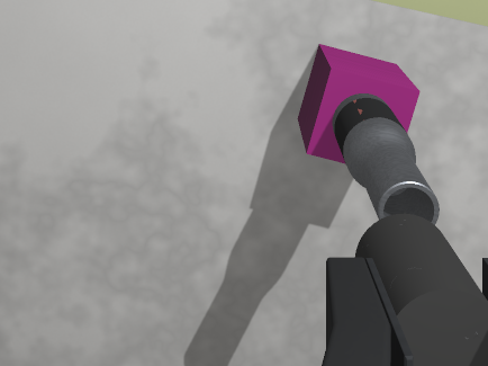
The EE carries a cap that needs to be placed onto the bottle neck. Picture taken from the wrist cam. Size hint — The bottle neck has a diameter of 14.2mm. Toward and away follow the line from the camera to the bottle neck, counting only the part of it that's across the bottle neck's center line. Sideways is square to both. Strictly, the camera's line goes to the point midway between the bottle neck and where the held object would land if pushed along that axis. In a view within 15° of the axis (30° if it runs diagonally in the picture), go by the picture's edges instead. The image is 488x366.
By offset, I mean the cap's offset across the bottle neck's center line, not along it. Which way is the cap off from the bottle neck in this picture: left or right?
left
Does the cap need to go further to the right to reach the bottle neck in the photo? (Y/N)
Y
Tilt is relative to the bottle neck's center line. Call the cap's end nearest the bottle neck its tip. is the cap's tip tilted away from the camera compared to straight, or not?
yes
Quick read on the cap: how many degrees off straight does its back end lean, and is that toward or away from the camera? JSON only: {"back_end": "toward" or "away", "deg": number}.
{"back_end": "toward", "deg": 3.7}
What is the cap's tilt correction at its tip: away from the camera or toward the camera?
The tip needs 3.7° toward the camera.
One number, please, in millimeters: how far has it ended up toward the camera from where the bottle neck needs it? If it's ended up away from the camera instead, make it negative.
-1 mm
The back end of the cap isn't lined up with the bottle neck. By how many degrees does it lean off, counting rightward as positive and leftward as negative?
+2.2°
